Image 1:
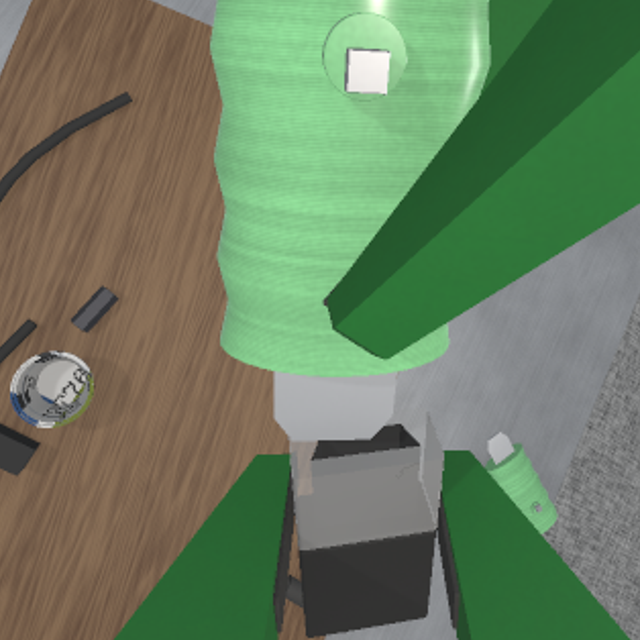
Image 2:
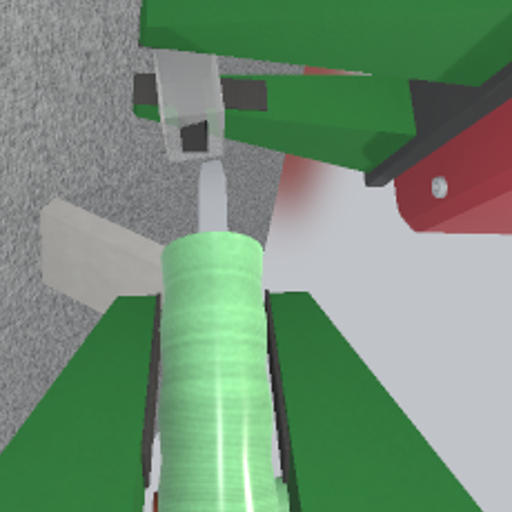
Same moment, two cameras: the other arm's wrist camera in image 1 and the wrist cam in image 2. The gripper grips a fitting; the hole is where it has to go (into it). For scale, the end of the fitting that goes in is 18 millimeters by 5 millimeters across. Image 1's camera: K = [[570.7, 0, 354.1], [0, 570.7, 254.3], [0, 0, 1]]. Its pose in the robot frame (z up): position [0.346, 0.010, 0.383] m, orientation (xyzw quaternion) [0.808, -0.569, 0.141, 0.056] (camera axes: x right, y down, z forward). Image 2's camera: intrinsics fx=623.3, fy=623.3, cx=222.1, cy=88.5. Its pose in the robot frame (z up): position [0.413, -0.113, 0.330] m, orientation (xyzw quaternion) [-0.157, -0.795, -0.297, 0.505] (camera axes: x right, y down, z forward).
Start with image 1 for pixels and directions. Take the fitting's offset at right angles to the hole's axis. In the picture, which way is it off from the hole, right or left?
left
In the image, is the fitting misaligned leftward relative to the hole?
Yes
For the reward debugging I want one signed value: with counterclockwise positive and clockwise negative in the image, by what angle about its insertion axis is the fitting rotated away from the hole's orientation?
-3°
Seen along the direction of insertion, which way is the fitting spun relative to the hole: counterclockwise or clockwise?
It's spun clockwise.
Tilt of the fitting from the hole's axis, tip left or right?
Left
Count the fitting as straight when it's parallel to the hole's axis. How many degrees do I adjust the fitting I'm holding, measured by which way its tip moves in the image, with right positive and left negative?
4°
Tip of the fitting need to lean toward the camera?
No
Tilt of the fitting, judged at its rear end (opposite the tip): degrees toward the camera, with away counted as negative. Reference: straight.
-7°
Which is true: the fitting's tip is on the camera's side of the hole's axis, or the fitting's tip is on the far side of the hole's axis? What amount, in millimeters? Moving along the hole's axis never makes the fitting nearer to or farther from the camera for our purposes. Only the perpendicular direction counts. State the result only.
Camera's side, 3 mm
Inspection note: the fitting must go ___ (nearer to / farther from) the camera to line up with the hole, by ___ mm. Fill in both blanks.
Farther from, 3 mm
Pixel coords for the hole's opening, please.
[363, 440]
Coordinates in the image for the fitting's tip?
[331, 432]
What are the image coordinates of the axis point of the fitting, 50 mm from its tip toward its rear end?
[349, 112]
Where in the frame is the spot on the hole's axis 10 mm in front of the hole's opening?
[364, 396]
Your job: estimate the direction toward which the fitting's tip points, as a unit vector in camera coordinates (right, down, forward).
[-0.06, 0.92, 0.39]
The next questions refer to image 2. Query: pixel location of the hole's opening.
[194, 138]
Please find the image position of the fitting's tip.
[209, 171]
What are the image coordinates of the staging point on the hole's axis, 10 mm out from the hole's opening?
[200, 187]
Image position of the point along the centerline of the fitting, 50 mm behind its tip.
[215, 456]
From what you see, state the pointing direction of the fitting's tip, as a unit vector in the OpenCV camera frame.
[-0.03, -0.87, 0.49]
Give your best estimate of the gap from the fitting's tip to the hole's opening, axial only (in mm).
5 mm
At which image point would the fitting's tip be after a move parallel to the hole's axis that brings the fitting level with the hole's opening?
[206, 146]
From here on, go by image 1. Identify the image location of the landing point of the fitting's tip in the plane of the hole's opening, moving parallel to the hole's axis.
[332, 456]
